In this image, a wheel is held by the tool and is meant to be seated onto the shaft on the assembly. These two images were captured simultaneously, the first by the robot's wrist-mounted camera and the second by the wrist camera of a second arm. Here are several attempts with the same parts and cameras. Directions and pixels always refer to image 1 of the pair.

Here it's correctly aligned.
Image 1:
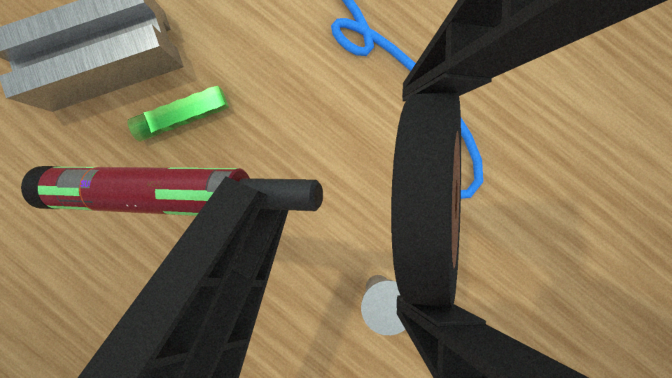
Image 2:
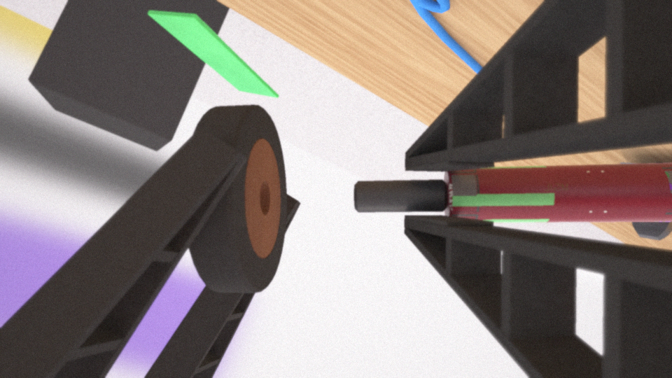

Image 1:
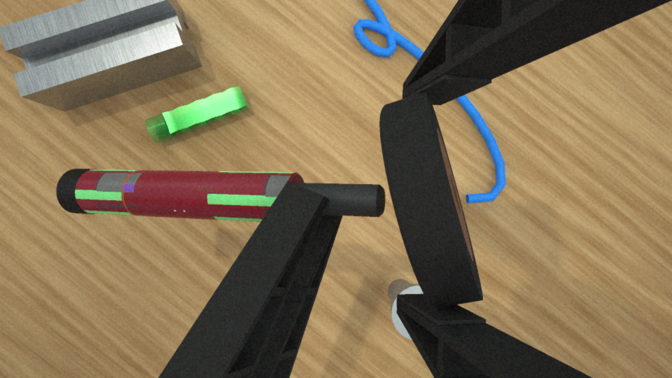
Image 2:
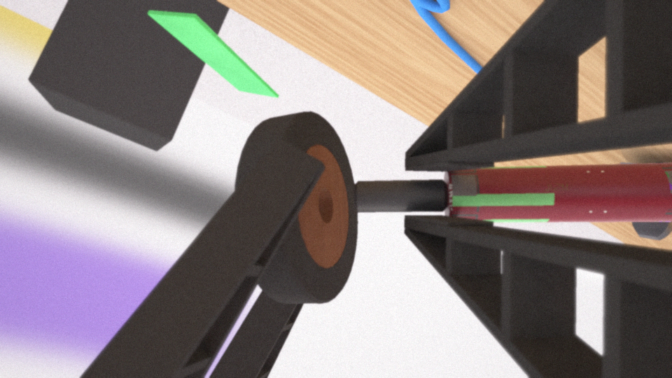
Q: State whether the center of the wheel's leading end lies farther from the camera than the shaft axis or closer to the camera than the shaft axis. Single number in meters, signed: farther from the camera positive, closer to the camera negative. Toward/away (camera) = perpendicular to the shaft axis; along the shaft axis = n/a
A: -0.0024
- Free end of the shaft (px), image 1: (383,200)
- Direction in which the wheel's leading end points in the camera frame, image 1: [-0.92, 0.25, 0.30]
